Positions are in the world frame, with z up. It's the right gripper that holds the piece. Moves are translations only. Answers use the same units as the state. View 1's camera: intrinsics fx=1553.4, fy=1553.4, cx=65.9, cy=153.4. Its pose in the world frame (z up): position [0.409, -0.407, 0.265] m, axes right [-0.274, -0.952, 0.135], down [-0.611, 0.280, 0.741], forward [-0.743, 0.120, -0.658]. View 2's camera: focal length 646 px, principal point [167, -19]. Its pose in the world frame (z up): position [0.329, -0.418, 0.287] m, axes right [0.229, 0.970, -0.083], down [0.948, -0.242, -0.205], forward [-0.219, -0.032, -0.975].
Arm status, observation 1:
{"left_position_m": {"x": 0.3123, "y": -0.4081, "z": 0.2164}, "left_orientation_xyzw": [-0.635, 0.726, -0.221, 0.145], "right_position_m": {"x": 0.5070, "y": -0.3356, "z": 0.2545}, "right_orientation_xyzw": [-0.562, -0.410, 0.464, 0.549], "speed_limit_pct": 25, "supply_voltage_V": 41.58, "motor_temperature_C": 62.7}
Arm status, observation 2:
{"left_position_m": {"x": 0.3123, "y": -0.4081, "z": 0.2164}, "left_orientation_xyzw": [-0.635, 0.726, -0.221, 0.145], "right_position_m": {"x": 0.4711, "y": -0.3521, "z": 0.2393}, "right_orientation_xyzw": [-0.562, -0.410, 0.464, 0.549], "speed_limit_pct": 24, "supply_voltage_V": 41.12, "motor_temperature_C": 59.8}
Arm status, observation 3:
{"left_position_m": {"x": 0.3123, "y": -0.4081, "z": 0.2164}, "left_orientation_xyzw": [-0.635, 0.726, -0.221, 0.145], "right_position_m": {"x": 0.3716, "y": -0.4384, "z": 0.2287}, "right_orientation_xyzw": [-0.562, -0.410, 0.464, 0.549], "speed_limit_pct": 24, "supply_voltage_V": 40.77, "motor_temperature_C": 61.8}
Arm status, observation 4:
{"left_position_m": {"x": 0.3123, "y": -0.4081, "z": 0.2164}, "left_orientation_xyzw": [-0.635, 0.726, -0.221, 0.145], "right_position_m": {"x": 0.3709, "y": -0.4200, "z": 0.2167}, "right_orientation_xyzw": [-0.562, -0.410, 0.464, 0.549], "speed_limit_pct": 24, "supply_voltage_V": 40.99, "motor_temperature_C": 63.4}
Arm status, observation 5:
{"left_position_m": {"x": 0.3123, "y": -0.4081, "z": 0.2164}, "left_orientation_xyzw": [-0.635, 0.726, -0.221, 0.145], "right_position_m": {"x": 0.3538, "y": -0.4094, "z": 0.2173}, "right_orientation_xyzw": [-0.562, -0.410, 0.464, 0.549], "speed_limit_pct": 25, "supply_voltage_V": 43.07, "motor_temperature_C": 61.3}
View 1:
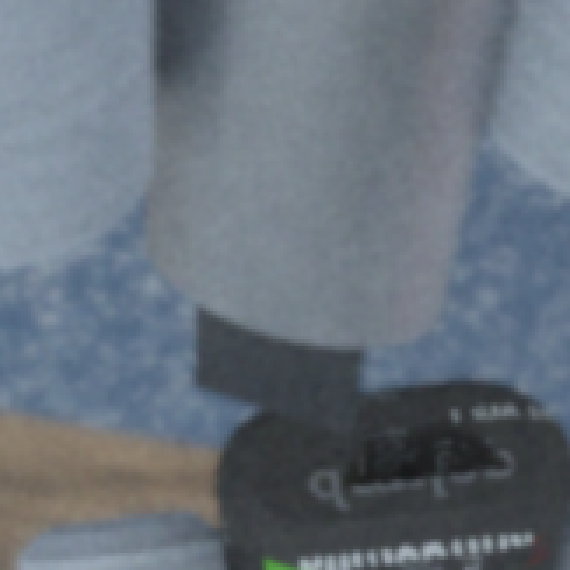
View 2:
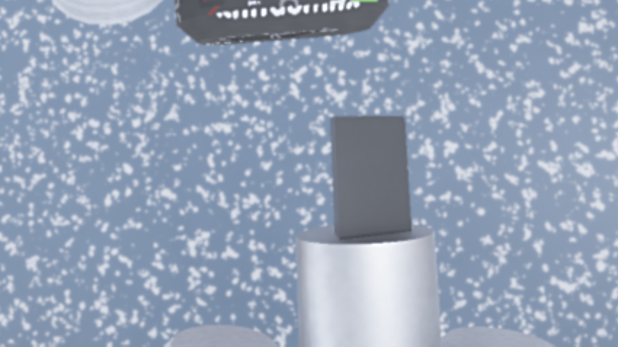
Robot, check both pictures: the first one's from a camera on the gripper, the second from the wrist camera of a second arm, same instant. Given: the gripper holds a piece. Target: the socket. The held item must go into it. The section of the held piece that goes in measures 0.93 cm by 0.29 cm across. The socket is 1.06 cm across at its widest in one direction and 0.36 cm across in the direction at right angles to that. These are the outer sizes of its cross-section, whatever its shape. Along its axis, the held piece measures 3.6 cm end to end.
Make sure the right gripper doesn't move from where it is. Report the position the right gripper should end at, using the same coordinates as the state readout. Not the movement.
{"x": 0.3538, "y": -0.4094, "z": 0.2173}
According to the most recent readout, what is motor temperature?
61.3 C
